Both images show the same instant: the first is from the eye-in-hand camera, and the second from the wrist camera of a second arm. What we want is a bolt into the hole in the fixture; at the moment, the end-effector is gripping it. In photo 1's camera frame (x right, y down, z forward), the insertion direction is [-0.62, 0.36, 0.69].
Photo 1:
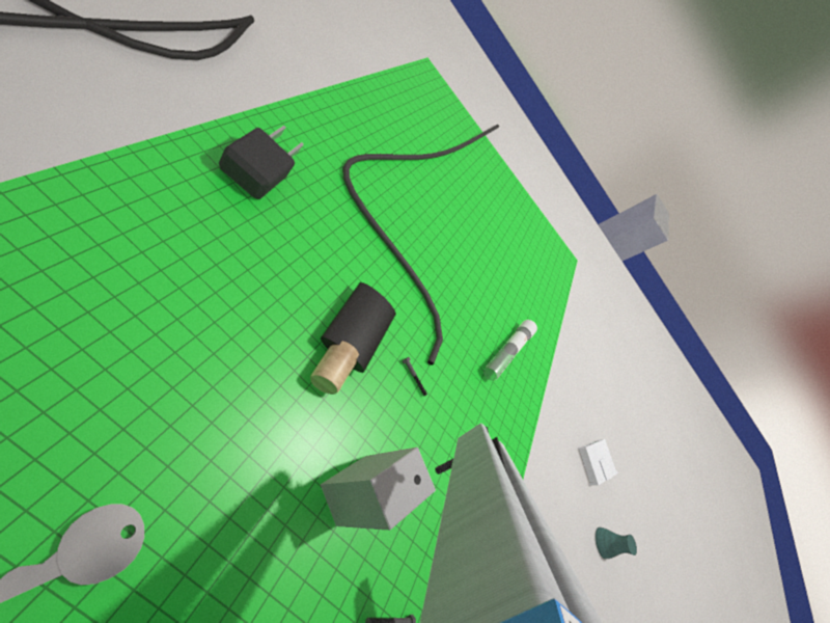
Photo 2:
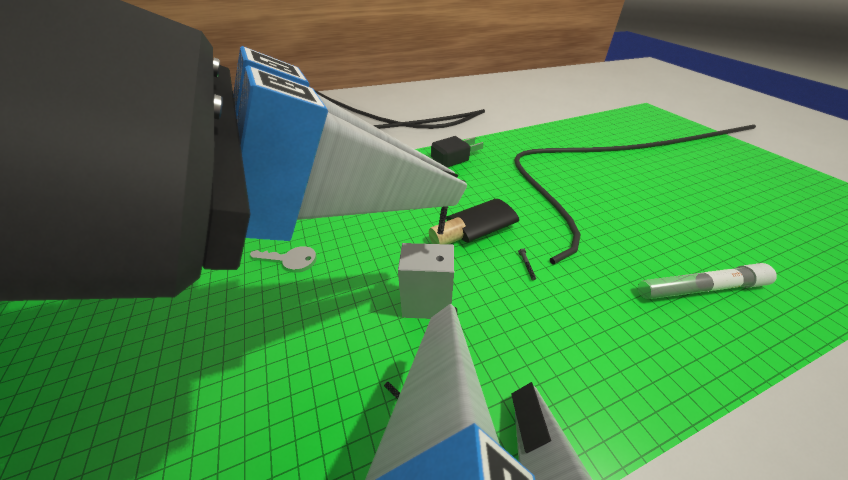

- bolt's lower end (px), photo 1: [437, 470]
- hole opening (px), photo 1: [417, 479]
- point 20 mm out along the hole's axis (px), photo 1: [452, 477]
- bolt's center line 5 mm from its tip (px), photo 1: [446, 466]
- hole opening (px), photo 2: [439, 258]
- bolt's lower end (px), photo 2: [440, 233]
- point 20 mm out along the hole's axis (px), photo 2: [441, 227]
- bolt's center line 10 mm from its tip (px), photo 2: [443, 214]
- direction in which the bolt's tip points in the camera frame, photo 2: [-0.12, 0.85, 0.51]
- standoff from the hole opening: 13.9 mm
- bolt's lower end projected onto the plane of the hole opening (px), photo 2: [439, 254]
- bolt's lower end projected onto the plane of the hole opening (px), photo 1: [414, 473]

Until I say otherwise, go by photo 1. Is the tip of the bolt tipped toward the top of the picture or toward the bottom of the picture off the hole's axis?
down

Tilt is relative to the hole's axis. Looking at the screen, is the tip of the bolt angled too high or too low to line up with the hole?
Too low

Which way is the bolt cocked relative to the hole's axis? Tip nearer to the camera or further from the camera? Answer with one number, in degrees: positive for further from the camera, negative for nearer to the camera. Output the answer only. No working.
-1

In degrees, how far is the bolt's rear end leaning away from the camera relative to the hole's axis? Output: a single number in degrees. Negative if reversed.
1

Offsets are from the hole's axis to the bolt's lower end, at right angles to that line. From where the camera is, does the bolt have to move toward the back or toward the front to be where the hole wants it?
back

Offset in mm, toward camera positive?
1.5 mm

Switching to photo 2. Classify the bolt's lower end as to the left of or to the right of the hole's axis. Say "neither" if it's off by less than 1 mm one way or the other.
neither
